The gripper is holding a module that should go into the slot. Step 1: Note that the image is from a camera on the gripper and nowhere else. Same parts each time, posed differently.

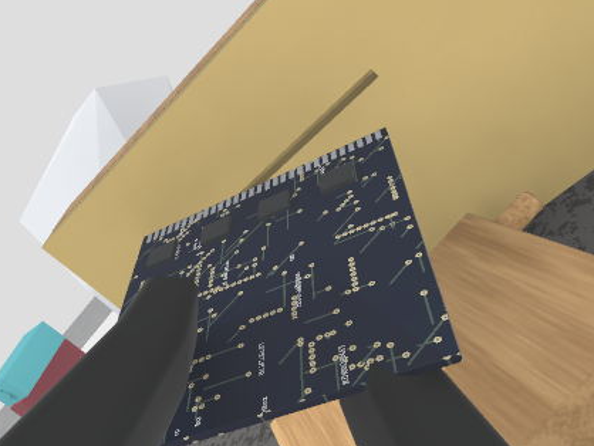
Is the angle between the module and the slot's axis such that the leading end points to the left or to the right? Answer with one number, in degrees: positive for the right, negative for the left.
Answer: 0

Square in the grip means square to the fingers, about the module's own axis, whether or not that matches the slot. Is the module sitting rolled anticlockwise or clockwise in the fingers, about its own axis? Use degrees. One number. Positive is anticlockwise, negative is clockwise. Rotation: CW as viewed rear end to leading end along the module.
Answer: +31

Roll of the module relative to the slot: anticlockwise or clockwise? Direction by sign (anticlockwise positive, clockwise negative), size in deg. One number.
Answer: -18

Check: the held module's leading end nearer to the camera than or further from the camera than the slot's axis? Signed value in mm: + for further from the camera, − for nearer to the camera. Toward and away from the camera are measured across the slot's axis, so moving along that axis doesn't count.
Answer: +2.9

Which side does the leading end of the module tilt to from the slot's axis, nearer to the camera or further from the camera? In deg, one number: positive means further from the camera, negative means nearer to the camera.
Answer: -6

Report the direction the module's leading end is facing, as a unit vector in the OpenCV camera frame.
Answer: [0.09, -0.57, 0.82]

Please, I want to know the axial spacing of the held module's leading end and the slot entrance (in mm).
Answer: 3.5

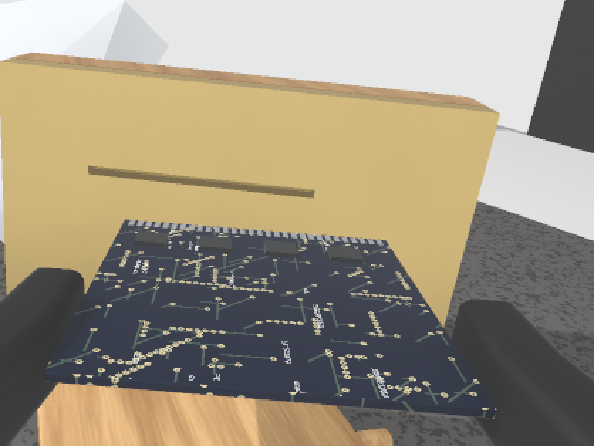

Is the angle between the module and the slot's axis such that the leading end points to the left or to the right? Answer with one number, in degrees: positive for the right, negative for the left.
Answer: -2

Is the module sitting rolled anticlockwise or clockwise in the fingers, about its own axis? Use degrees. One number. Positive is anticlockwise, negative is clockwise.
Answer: -2

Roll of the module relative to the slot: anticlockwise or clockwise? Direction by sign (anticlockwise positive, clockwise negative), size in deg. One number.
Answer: +1

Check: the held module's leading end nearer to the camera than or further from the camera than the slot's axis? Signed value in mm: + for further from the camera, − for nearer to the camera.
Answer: +2.5

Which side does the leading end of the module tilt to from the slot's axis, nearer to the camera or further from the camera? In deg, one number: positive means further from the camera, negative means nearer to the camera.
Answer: +2

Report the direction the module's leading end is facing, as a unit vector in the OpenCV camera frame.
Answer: [0.04, -0.35, 0.94]

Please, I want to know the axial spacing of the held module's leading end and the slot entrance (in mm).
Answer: 26.4

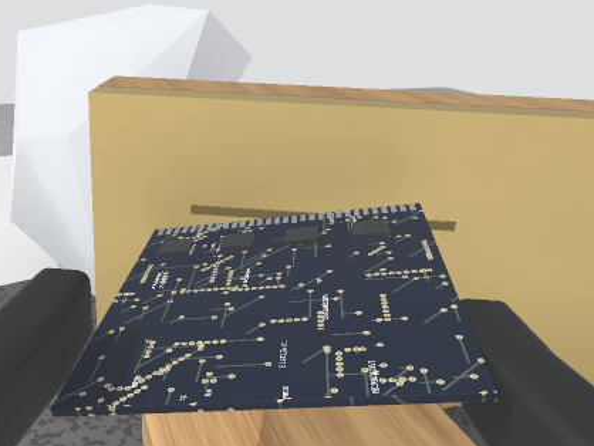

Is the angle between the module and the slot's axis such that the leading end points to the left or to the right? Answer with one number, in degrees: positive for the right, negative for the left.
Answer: +4

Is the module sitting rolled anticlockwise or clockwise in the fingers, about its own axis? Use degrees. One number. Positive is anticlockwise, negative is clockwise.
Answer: +12

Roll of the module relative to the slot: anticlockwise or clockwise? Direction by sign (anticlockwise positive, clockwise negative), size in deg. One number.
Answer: +12

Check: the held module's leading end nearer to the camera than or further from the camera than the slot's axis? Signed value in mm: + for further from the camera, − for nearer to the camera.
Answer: -2.1

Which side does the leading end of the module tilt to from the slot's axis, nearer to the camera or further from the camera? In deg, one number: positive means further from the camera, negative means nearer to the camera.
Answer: -2

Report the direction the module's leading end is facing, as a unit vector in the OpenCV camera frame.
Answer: [0.15, -0.42, 0.90]

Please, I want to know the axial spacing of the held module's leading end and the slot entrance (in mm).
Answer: 3.7

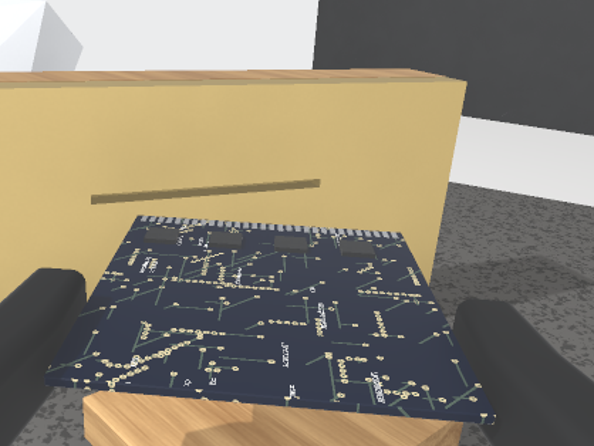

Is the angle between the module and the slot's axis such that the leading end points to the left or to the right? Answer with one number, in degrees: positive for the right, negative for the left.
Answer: +25

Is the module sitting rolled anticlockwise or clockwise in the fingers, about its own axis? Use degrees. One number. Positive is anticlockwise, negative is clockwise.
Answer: 0

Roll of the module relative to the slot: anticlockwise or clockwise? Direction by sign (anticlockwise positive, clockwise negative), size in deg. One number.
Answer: 0

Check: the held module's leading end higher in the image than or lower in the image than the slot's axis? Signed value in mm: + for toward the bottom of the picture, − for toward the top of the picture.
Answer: +3.5

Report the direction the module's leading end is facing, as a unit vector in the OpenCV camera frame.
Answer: [0.09, -0.38, 0.92]

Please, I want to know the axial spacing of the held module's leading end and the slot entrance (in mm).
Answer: 19.6

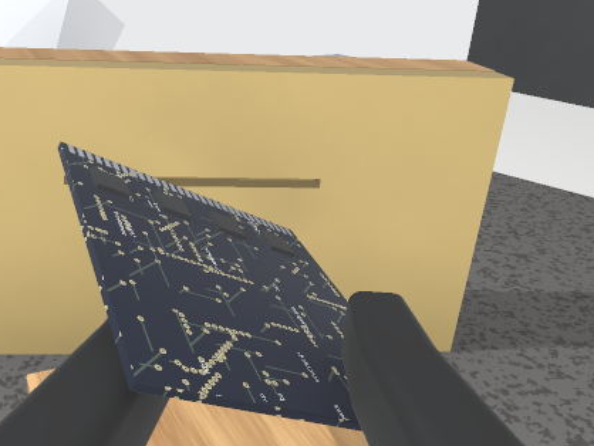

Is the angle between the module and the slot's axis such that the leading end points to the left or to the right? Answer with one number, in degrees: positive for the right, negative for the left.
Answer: -14

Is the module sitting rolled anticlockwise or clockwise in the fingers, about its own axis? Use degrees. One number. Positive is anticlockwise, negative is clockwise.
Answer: -30

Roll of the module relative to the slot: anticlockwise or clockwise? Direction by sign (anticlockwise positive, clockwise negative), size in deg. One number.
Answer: -27

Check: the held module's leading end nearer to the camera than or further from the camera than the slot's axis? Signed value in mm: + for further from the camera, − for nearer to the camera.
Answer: -1.7

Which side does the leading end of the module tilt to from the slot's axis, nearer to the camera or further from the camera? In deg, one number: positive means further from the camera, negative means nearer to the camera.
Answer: -11

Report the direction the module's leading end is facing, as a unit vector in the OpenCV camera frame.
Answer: [-0.31, -0.54, 0.78]

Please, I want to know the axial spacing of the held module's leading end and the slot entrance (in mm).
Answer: 12.1

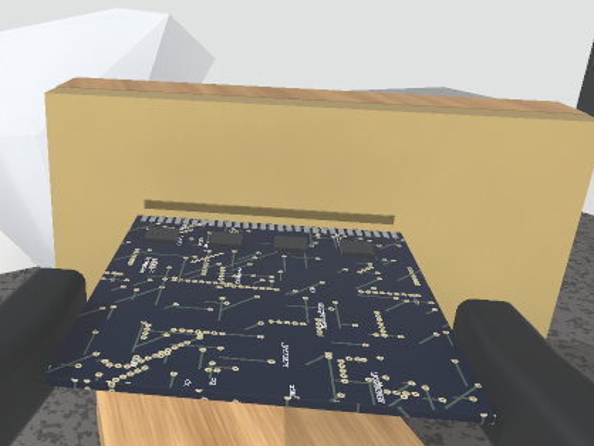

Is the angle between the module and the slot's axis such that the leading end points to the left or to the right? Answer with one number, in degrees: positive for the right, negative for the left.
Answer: 0

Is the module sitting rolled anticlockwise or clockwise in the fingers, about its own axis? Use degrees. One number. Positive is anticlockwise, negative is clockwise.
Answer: 0

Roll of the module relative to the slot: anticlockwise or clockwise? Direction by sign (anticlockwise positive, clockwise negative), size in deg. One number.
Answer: 0

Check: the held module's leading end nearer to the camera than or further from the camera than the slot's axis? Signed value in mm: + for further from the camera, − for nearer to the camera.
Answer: 0.0

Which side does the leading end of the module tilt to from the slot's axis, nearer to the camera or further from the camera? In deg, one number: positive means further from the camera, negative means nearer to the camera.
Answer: 0

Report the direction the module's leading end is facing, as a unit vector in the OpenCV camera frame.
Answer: [0.09, -0.38, 0.92]

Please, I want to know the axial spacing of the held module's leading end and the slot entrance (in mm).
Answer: 10.4

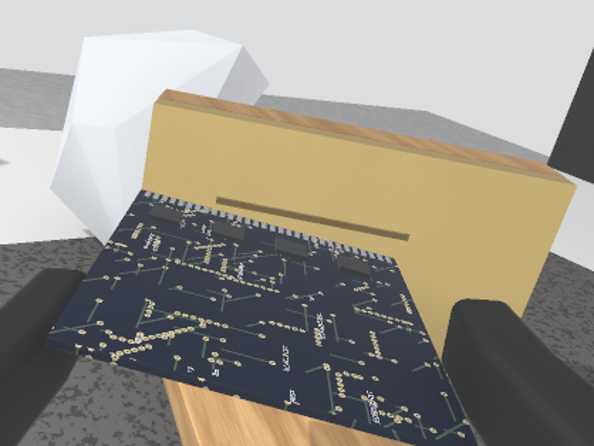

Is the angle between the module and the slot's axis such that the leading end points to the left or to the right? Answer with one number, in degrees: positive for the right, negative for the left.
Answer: 0

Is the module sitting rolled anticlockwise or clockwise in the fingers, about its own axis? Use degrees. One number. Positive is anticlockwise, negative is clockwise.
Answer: -12

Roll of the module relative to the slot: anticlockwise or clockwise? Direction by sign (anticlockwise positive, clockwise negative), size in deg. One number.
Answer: -4

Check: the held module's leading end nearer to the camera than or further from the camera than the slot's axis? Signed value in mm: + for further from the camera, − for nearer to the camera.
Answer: -18.2

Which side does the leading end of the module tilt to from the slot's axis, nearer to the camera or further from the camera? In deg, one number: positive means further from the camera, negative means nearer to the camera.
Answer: 0

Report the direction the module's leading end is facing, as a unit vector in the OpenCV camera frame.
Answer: [0.09, -0.38, 0.92]

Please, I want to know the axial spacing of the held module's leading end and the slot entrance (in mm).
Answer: 51.8

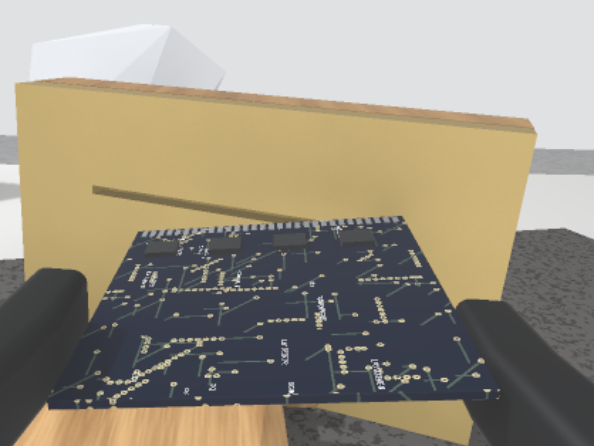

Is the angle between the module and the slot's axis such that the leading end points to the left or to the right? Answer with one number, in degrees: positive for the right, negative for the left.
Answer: -16

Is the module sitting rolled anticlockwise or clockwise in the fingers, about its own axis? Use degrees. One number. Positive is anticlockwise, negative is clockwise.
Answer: +8

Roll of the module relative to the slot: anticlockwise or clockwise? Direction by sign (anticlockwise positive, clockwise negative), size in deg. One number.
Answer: +8

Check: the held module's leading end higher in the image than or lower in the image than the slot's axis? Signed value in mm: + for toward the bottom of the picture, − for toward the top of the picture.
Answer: +0.8

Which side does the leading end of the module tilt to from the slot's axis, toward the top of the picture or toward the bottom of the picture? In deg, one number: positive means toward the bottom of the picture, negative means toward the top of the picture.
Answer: -4

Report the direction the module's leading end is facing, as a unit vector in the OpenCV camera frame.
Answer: [0.09, -0.38, 0.92]

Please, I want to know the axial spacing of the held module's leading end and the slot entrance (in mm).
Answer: 8.6
